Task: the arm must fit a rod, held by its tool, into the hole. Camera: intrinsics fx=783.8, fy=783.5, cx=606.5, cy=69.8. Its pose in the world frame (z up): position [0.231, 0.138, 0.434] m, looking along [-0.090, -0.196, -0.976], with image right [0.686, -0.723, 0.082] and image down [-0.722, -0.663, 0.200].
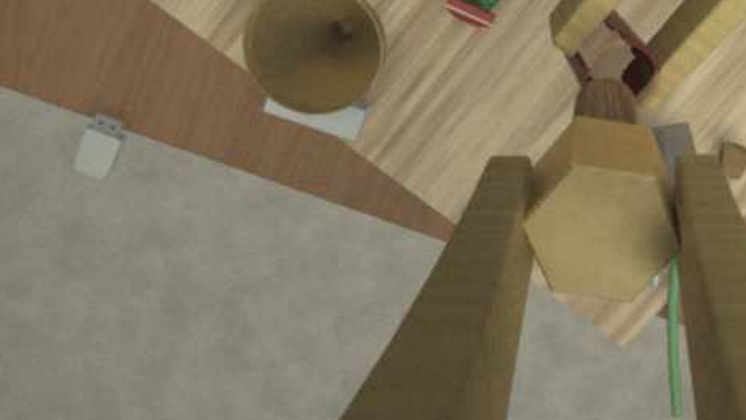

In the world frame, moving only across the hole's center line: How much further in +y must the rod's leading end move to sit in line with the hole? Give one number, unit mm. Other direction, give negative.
-4.8
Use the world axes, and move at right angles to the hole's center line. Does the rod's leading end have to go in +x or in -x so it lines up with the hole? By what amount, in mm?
+x, 4.9 mm
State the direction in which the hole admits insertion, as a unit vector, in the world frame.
[0.00, 0.16, -0.99]
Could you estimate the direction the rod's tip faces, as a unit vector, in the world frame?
[0.14, 0.01, -0.99]
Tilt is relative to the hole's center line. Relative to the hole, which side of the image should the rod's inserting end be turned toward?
Left
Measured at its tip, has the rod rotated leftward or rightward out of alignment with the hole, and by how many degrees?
Rightward, 12°
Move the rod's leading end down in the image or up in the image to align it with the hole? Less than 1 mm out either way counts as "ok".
ok
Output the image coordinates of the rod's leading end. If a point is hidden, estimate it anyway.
(605, 107)
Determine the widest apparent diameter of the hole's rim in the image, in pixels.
69 px
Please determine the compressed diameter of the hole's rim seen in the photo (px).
63 px
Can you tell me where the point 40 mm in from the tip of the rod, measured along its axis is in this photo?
(602, 203)
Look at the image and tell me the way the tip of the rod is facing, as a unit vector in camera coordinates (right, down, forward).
[0.01, -0.31, 0.95]
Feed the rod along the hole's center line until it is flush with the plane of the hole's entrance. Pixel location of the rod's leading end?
(590, 80)
